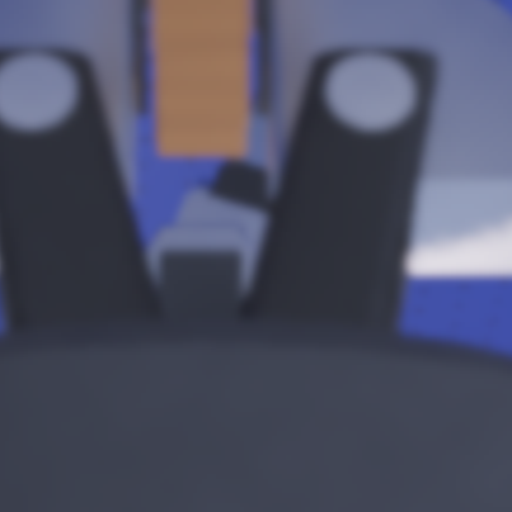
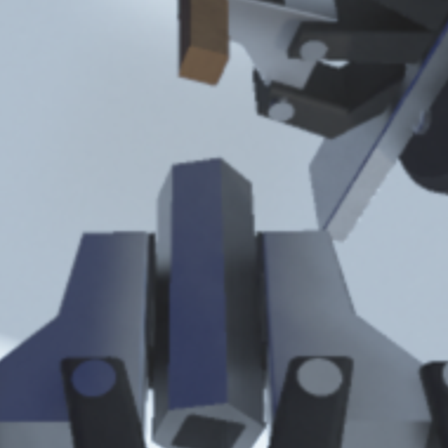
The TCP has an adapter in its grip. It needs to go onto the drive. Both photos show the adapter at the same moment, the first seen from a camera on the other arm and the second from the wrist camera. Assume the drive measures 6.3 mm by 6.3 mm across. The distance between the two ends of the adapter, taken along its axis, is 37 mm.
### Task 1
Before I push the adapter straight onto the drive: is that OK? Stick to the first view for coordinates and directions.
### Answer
Yes. It's lined up and straight, so push it straight on.
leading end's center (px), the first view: [200, 288]
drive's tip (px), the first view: [201, 116]
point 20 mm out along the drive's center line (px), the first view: [201, 256]
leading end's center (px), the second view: [204, 188]
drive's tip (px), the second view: [203, 66]
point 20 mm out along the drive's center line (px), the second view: [204, 161]
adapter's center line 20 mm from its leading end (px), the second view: [206, 308]
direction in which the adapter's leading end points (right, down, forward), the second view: [0.00, -0.68, 0.74]
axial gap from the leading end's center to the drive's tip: 25.1 mm
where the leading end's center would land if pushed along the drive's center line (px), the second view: [203, 66]
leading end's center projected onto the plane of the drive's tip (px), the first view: [200, 116]
